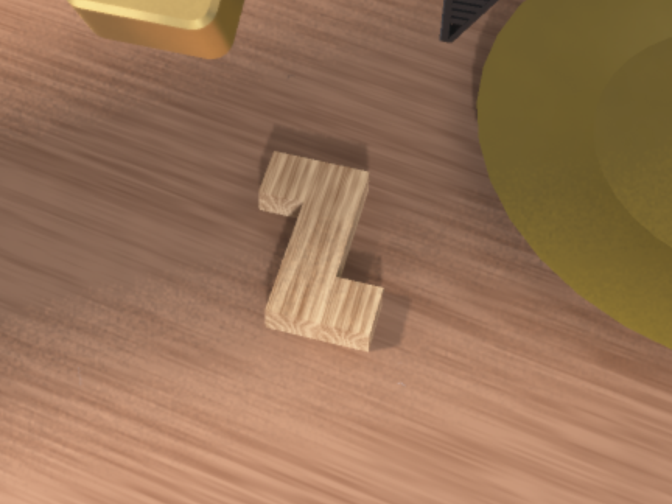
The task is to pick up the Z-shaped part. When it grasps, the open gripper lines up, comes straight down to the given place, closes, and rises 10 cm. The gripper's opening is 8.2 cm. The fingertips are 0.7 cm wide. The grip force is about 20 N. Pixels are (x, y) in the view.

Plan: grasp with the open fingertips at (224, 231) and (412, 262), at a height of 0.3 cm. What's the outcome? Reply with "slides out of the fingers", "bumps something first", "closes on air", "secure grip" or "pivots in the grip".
secure grip
